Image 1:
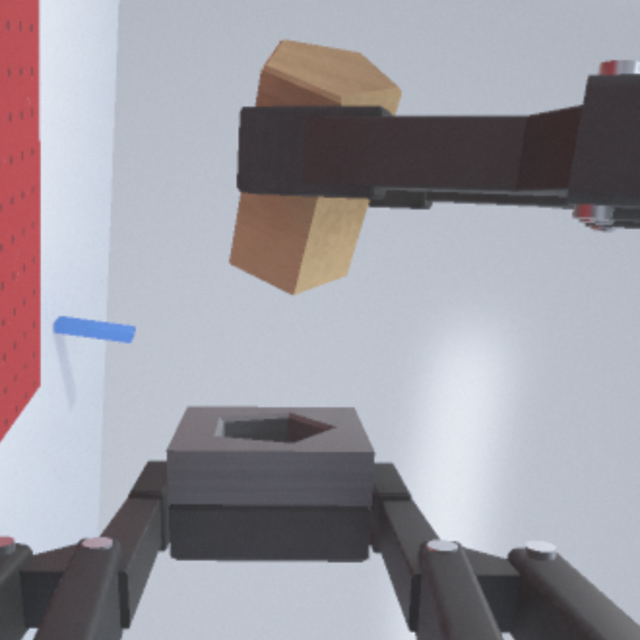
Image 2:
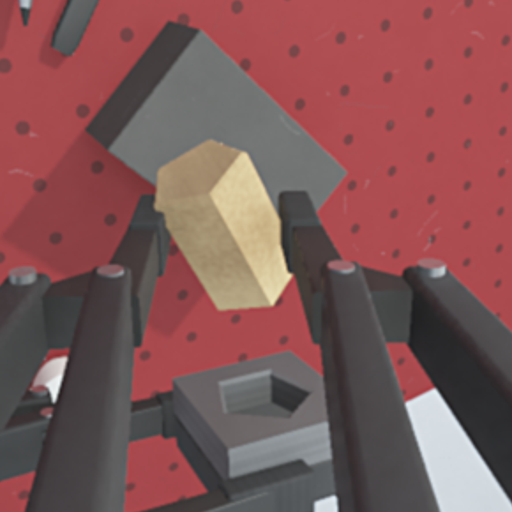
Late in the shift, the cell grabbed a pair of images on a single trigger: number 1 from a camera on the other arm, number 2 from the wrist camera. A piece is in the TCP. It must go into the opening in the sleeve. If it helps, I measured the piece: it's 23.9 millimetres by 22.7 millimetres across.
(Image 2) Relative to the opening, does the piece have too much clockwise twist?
Yes.
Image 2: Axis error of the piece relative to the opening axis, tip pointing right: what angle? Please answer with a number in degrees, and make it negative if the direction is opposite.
+21
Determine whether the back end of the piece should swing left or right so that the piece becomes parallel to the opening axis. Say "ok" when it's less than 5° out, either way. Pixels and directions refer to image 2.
right
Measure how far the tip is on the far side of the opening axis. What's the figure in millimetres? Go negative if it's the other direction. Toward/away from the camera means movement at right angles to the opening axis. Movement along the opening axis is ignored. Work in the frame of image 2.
-3.7
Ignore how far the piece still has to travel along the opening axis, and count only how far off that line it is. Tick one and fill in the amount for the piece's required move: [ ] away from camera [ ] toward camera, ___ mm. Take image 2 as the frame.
Away from camera, 3.7 mm
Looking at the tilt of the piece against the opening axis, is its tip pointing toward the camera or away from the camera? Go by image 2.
away
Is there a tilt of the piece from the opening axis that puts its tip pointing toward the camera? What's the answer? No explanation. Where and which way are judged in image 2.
no
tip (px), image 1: x=286, y=261
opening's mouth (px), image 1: x=270, y=426
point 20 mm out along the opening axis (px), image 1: x=271, y=334
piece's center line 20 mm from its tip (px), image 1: x=308, y=165
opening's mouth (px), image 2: x=263, y=393
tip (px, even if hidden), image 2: x=255, y=279
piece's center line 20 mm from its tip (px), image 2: x=224, y=223
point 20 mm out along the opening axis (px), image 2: x=261, y=326
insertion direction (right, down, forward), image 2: [0.05, 0.96, 0.28]
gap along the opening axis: 34.8 mm
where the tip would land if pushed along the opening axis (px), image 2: x=258, y=400
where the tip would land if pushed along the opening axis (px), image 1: x=283, y=429
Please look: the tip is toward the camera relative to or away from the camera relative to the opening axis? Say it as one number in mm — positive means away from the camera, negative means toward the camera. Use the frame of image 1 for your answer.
-2.7
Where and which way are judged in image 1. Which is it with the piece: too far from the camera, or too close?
Too close to the camera, 2.7 mm.
